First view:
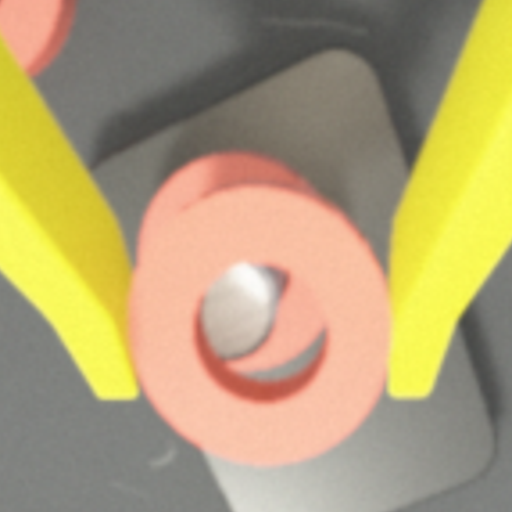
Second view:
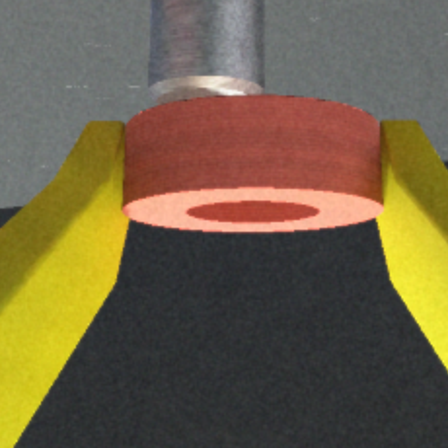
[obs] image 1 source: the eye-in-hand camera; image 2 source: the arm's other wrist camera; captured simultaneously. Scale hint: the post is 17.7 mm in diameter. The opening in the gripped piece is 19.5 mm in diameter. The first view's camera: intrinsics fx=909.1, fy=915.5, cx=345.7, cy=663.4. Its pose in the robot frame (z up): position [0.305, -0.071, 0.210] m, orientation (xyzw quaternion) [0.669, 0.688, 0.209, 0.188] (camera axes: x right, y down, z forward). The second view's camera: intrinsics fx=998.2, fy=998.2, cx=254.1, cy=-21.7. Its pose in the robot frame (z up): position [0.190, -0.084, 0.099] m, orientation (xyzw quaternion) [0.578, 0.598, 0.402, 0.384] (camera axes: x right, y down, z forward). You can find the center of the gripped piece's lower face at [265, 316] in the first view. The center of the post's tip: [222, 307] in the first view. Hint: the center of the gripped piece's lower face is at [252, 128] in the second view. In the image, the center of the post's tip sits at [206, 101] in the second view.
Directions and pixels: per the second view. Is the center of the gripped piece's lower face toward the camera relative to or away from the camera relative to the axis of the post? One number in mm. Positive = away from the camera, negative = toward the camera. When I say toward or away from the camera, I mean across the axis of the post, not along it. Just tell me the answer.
0.4
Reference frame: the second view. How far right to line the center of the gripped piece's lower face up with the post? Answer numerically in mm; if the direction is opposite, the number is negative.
-7.0
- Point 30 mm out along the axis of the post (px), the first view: [201, 356]
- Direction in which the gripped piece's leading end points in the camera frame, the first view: [-0.02, -0.54, 0.84]
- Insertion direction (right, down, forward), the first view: [-0.02, -0.54, 0.84]
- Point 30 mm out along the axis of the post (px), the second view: [203, 311]
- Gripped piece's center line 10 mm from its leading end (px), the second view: [252, 195]
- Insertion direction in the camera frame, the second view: [-0.01, -0.92, 0.38]
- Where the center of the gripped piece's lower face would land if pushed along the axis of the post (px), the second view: [252, 102]
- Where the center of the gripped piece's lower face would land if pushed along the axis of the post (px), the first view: [267, 311]
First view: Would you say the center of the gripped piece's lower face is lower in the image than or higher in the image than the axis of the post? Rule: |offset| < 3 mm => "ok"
ok
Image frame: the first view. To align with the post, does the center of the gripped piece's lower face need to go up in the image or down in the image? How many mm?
Up, 0.6 mm
